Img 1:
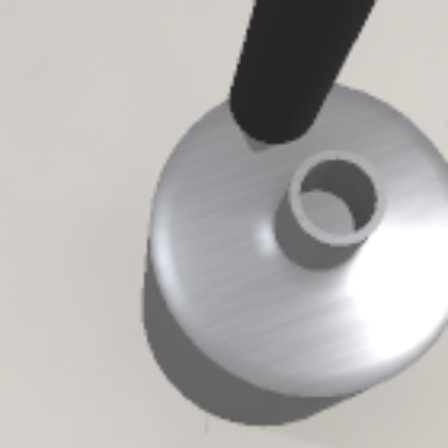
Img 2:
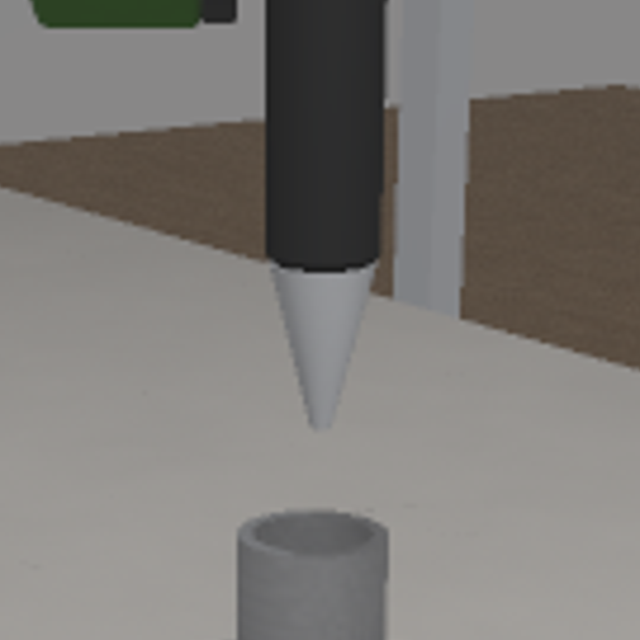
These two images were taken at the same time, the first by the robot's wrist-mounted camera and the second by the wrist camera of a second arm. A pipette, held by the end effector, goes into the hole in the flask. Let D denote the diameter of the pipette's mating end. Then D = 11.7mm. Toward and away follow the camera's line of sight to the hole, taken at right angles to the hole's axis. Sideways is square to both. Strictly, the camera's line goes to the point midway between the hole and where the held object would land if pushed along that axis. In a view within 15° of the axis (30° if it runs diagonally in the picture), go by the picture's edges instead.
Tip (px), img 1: [256, 145]
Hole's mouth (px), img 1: [338, 196]
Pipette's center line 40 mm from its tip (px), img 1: [297, 40]
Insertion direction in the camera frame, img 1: [-0.01, 0.23, 0.97]
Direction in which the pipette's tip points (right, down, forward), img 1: [-0.01, 0.22, 0.98]
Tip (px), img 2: [320, 427]
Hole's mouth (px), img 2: [313, 533]
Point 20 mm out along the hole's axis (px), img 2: [316, 346]
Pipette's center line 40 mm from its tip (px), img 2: [325, 48]
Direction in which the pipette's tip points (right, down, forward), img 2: [0.00, 0.89, 0.46]
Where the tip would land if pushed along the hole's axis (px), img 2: [319, 490]
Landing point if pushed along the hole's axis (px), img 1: [251, 160]
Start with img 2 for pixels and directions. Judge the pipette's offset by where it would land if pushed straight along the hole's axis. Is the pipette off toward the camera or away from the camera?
away from the camera
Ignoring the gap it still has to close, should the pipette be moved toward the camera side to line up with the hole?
Yes
